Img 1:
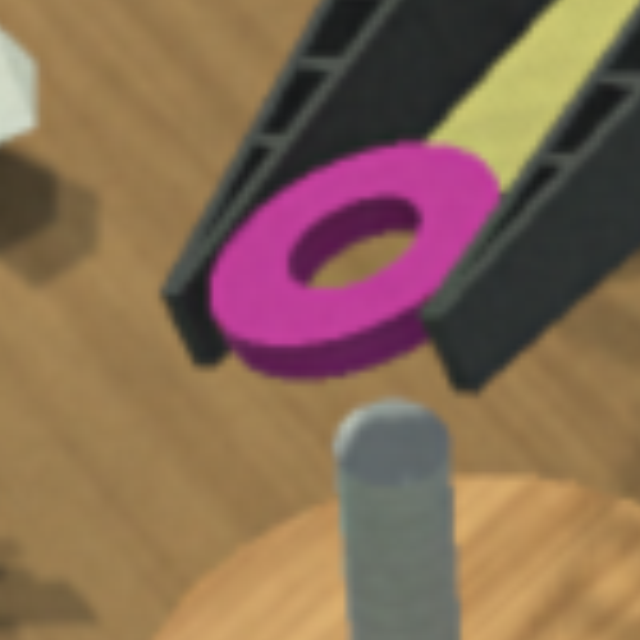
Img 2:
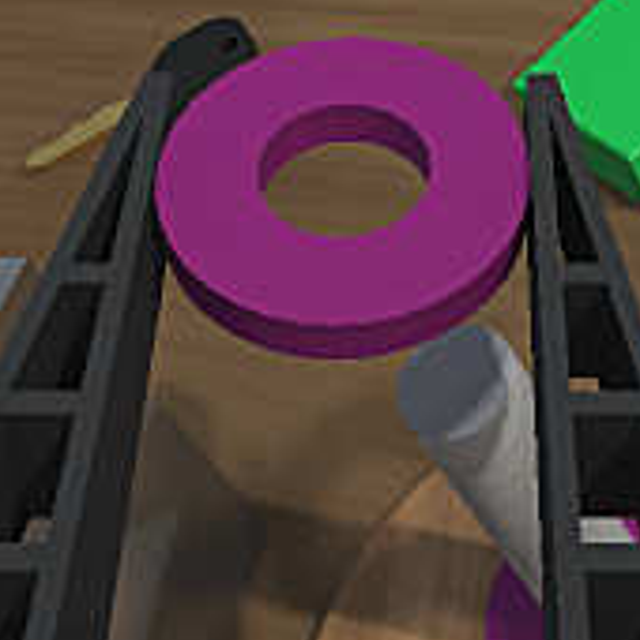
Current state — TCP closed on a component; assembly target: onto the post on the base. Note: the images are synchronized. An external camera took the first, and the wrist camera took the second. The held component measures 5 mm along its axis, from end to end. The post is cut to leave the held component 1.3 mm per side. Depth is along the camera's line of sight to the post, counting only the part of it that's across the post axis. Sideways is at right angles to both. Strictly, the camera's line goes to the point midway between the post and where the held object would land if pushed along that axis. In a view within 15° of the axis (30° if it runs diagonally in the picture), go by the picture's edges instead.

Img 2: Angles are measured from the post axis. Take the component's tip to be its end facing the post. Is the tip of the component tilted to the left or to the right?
The tip is tilted to the left.
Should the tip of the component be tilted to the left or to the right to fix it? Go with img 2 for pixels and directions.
The tip should be tilted to the right.
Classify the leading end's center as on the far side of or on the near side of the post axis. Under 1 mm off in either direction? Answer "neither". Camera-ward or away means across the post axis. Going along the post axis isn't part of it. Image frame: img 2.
far side
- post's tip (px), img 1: (392, 443)
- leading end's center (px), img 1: (371, 279)
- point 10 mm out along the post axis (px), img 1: (387, 380)
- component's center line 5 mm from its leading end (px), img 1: (354, 242)
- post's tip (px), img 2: (455, 380)
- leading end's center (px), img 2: (346, 205)
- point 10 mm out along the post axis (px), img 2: (417, 325)
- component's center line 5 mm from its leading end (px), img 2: (344, 168)
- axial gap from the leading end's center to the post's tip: 27.1 mm
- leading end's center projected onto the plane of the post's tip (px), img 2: (455, 364)
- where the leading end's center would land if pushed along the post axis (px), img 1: (383, 454)
